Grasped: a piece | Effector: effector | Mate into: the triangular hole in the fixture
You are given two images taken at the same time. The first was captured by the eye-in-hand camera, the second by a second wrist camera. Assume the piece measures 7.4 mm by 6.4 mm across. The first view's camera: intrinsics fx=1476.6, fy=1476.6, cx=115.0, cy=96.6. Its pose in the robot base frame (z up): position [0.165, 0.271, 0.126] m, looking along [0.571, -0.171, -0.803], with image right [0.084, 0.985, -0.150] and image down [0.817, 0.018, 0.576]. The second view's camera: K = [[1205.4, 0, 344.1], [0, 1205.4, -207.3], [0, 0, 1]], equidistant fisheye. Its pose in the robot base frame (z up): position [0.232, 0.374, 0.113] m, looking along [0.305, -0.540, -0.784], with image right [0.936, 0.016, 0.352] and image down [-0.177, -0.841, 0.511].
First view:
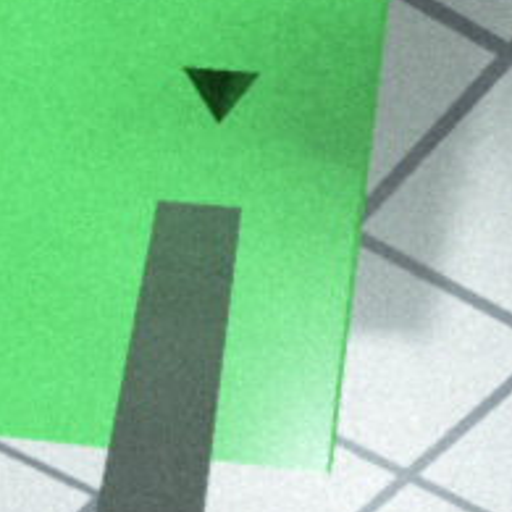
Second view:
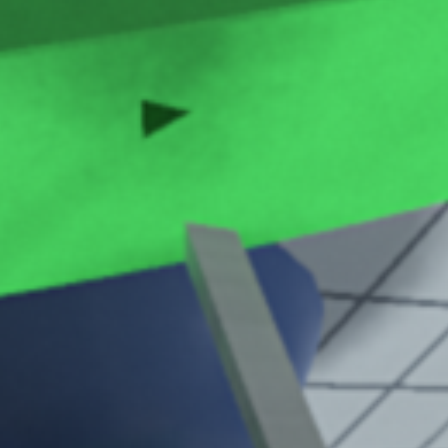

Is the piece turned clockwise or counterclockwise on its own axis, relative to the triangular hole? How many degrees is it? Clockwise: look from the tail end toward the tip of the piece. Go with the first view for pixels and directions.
0°

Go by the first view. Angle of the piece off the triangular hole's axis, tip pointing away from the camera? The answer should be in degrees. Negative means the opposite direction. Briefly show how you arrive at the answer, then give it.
Tip at [198, 222]
30 mm back along its center line: [155, 493]
If it were straight, that would be at [154, 493]
The difference has a component of 0.0 px away from the camera
At about 9.14 px/mm, that's 0.0 / 9.14 = 0.0 mm
Its tail end leans asin(0.0 / 30) = 0° that way
Answer: 0
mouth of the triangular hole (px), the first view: [220, 88]
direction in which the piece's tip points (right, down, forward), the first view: [0.15, -0.58, 0.80]
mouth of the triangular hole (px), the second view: [158, 117]
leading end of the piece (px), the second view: [202, 236]
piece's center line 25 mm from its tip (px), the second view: [268, 411]
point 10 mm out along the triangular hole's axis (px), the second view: [178, 173]
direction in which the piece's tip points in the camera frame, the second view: [-0.35, -0.51, 0.79]
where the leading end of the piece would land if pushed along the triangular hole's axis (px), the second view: [159, 117]
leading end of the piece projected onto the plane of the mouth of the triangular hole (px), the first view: [220, 88]
